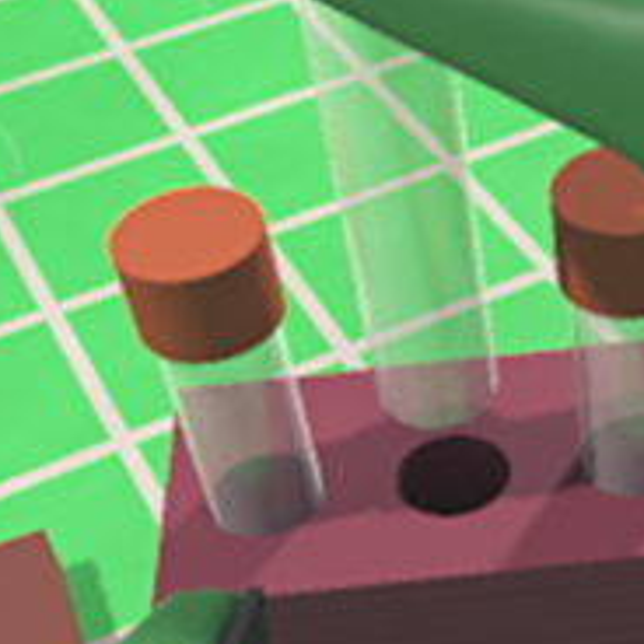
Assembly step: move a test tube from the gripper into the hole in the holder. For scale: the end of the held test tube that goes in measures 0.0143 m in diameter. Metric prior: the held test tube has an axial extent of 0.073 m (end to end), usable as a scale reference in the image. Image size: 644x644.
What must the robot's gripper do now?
It's lined up and straight, so push it straight in.
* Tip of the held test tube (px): [439, 393]
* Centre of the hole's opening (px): [452, 474]
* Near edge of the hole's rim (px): [460, 516]
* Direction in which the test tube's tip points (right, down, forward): [0.06, 0.66, 0.75]
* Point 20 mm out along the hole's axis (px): [432, 355]
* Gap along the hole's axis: 14.0 mm
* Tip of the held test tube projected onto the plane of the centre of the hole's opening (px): [453, 474]
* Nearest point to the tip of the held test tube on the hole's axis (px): [438, 393]
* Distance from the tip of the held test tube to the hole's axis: 0.1 mm
